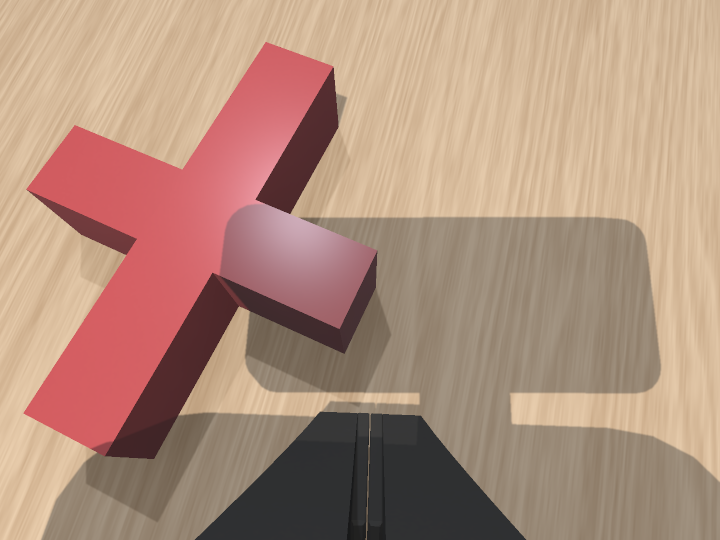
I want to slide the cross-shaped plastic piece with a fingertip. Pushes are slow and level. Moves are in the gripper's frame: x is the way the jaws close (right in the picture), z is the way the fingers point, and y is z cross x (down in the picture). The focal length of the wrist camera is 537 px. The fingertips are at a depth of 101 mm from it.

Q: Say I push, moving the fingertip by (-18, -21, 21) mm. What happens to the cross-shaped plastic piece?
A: It slides, and turns counterclockwise by about 15° (seen from above).

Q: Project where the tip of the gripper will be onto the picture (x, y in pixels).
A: (287, 273)

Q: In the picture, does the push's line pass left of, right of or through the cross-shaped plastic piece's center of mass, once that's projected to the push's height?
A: Right of it

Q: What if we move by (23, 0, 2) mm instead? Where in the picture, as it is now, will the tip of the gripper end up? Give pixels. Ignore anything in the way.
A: (489, 424)

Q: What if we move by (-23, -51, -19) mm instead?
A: (181, 188)
